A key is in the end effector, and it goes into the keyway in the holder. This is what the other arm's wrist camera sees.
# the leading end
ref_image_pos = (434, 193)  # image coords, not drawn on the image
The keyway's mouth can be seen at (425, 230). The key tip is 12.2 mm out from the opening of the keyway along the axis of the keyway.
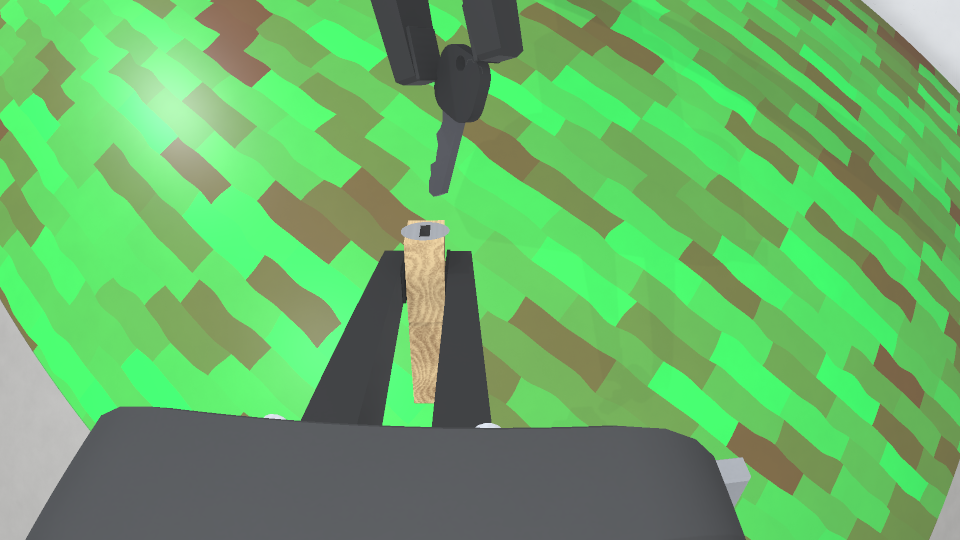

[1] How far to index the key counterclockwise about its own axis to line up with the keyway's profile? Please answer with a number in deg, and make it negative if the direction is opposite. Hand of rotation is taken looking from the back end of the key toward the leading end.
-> -33.9
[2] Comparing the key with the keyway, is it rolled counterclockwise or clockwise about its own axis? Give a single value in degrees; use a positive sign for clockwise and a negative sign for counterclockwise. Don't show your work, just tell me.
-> -33.9
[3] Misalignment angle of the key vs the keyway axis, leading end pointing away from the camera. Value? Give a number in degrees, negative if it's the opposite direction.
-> 16.0
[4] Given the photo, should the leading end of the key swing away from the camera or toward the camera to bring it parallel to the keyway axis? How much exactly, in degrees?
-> Toward, 16.0°
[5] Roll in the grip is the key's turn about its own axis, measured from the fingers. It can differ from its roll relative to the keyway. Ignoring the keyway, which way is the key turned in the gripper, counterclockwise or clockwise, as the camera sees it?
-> It's turned clockwise in the gripper.
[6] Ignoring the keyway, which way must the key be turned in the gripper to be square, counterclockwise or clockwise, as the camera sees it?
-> It must be turned counterclockwise in the gripper.
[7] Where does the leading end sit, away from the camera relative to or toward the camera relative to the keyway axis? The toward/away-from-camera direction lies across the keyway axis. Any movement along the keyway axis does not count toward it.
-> Toward
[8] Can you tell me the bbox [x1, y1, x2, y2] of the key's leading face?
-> [428, 190, 440, 196]
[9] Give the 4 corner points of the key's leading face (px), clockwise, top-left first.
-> (428, 191), (435, 190), (440, 195), (433, 196)
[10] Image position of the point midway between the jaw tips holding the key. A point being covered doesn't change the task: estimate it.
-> (458, 71)
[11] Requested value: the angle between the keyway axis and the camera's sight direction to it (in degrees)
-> 68.3°
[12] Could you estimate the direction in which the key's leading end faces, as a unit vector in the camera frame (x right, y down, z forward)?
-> [-0.23, 0.74, 0.63]
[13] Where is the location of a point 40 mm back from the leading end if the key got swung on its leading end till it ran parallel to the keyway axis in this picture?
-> (432, 51)
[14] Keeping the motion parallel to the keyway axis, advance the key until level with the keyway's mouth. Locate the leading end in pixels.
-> (435, 233)
